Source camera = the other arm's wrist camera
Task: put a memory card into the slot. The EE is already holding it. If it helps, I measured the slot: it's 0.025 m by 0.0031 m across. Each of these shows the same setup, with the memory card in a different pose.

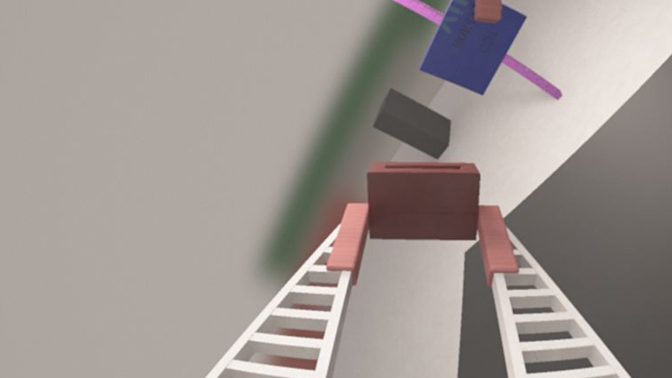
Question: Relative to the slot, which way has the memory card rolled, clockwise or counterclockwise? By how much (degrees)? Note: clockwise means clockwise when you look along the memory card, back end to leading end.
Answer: 6 degrees counterclockwise
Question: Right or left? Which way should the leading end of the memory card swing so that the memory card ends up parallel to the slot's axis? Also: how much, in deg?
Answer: 23 degrees right
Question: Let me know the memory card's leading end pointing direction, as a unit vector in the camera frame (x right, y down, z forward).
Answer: [-0.38, 0.69, 0.61]

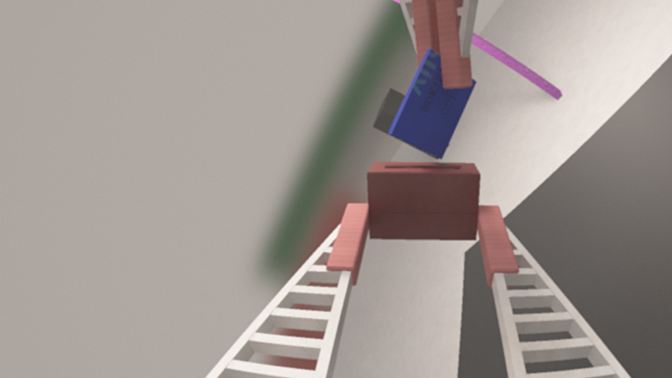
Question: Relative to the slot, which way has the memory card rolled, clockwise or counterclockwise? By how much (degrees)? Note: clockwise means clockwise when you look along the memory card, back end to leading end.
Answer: 36 degrees counterclockwise
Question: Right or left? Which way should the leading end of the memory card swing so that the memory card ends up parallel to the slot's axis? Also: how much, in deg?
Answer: 24 degrees right
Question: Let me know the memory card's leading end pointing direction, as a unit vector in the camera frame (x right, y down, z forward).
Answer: [-0.41, 0.91, 0.08]

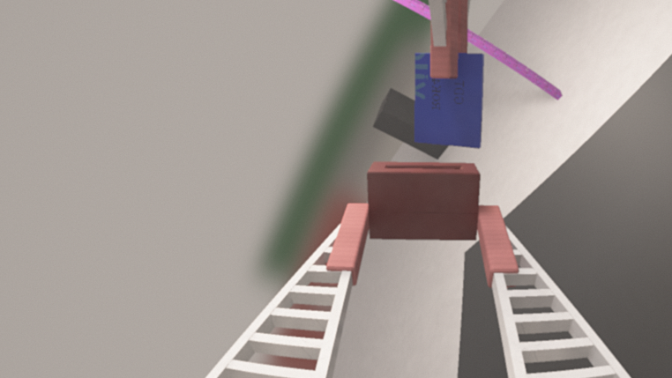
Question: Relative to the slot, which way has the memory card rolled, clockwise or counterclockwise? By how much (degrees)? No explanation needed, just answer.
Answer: 23 degrees clockwise
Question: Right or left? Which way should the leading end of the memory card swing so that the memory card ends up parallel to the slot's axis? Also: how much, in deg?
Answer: 0 degrees
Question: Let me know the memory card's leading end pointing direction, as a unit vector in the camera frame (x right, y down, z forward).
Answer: [0.00, 0.94, 0.35]

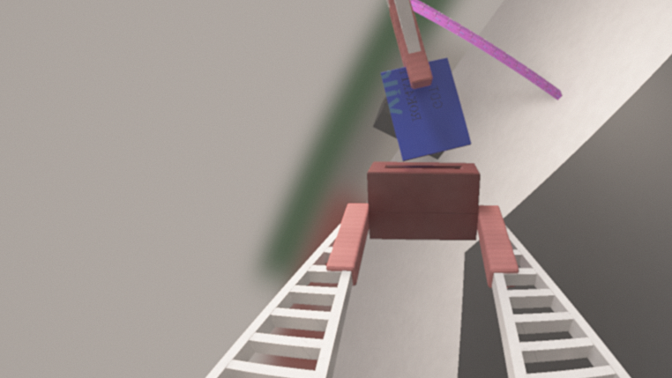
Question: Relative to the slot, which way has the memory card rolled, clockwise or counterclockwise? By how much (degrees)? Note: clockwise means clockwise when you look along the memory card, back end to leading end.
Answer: 4 degrees counterclockwise
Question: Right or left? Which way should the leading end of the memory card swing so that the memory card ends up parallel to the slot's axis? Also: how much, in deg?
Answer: 15 degrees left
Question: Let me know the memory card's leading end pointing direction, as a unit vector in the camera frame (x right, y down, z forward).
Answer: [0.25, 0.97, 0.01]

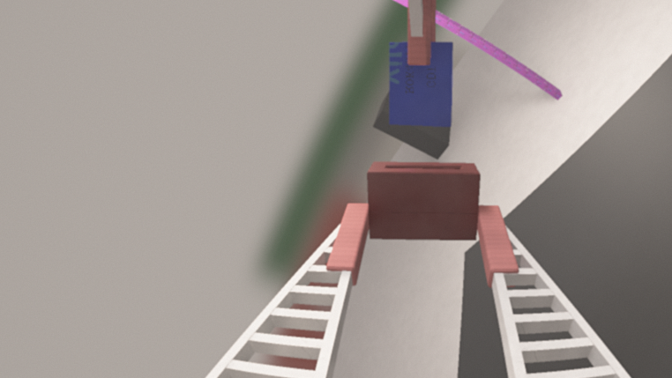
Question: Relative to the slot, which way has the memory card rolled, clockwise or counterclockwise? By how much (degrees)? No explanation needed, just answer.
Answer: 11 degrees clockwise
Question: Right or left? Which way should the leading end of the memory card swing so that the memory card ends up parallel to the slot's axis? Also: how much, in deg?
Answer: 0 degrees
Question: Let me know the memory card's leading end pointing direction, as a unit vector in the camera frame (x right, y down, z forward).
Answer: [-0.01, 0.95, 0.32]

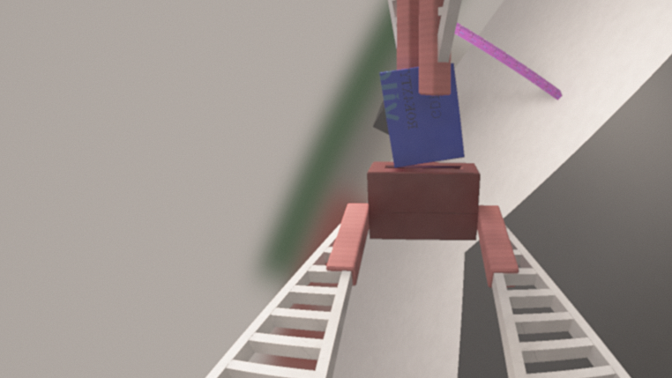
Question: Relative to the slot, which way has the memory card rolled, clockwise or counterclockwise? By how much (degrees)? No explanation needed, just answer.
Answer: 5 degrees counterclockwise
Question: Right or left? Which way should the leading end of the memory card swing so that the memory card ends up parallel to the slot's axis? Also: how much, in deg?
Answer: 8 degrees left
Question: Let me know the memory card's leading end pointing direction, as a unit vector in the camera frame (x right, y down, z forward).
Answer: [0.14, 0.93, 0.35]

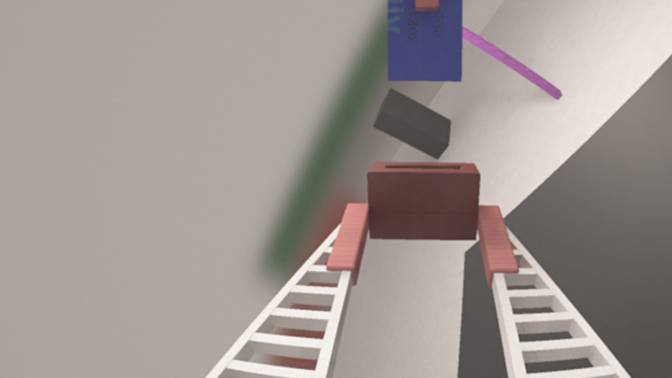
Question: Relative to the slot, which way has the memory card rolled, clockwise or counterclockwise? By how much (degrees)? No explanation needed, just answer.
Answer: 0 degrees
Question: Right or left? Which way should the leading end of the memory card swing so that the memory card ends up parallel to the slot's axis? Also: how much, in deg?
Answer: 0 degrees
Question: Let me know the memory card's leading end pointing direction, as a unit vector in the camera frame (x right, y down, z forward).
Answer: [-0.01, 0.95, 0.32]

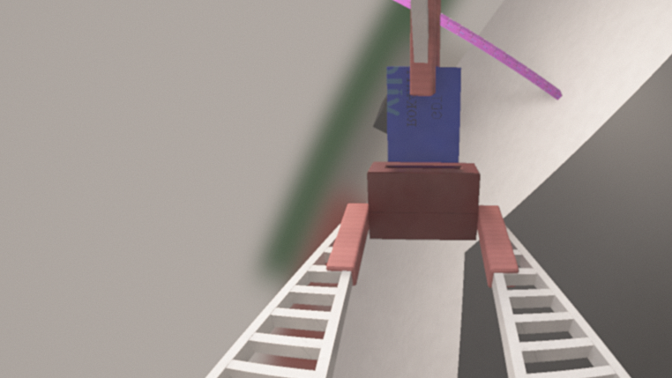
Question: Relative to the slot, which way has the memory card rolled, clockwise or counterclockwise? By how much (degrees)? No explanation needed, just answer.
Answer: 0 degrees
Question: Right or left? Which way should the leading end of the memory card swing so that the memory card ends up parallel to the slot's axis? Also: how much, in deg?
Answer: 0 degrees
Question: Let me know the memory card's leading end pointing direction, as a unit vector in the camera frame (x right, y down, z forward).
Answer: [-0.01, 0.95, 0.32]
